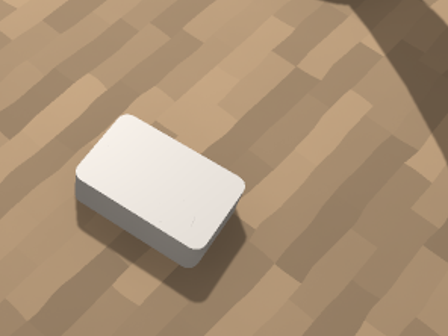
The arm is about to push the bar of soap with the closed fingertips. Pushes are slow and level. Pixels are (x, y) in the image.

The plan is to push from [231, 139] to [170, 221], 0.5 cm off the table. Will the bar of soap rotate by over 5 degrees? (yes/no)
yes
